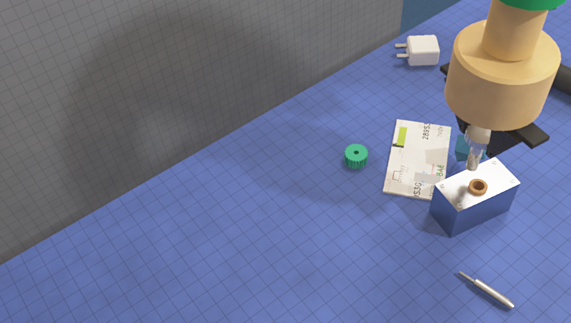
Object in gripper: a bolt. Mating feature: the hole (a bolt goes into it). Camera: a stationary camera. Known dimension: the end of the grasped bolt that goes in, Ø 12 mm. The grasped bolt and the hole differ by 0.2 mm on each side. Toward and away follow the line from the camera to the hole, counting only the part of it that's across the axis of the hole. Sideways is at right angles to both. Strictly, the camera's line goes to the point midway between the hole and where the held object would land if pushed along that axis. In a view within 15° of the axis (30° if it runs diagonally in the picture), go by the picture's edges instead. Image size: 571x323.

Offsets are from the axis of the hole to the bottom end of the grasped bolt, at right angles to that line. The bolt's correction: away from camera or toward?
Toward the camera.
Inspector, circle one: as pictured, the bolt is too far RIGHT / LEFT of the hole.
Left
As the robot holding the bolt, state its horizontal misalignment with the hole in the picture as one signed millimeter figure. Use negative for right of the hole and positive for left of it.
+11.7 mm
